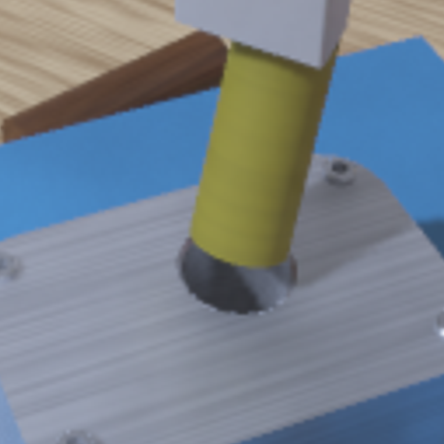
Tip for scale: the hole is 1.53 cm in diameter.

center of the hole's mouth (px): [236, 266]
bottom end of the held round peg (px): [238, 240]
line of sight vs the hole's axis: 42°
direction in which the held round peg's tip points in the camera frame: [-0.17, 0.95, 0.27]
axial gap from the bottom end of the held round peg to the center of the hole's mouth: 5.4 mm
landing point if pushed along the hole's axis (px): [236, 267]
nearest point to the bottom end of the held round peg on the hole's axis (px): [239, 240]
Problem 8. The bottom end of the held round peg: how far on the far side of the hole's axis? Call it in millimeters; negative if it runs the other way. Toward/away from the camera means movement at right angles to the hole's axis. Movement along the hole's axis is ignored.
-0.1
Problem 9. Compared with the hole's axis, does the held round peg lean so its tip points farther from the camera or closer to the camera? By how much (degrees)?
closer, 21°
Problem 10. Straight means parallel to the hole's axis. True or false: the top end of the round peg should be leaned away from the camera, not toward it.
False
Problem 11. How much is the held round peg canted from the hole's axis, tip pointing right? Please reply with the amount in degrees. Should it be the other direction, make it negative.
-7
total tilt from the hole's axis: 22°
